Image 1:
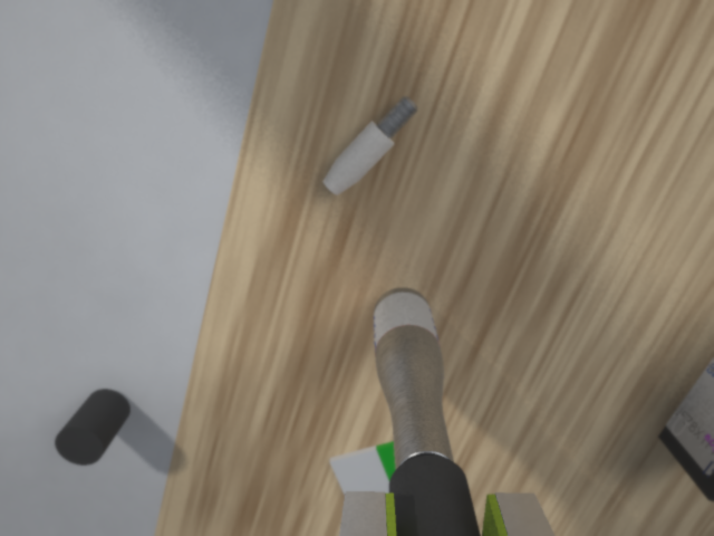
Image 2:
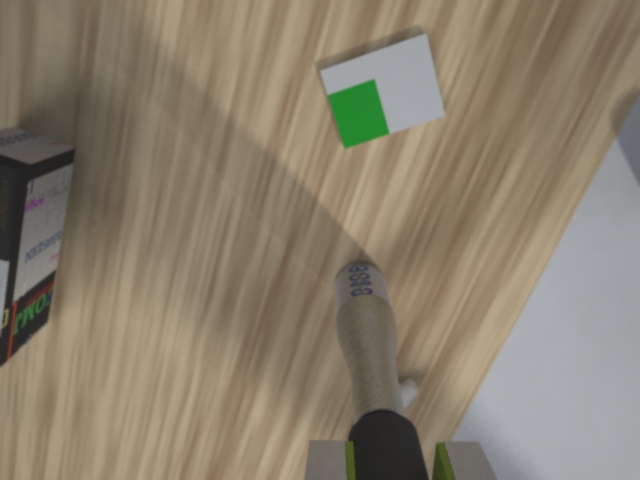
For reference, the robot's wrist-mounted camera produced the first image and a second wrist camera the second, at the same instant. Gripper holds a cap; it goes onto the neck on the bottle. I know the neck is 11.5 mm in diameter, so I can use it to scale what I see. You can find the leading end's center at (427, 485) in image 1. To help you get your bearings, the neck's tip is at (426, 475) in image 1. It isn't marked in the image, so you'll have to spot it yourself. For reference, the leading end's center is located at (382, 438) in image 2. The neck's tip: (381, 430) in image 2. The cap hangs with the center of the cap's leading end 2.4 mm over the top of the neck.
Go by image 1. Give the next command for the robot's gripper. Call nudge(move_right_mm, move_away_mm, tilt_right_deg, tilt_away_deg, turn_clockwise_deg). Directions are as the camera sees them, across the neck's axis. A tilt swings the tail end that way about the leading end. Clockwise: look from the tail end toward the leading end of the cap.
nudge(0.0, 0.0, 0, 0, 0)

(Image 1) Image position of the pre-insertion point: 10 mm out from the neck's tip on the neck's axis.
(432, 518)

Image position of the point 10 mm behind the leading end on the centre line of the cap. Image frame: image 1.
(434, 530)

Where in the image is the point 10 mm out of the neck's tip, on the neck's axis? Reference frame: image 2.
(387, 468)

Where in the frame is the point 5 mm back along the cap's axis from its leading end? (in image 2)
(385, 458)

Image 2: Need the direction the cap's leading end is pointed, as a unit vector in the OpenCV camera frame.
[0.00, -0.37, 0.93]

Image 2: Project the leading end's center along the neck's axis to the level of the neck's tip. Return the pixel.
(381, 430)

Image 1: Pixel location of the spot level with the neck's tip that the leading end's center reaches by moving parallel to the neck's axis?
(426, 475)

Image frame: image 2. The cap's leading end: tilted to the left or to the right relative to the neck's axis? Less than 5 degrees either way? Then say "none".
none
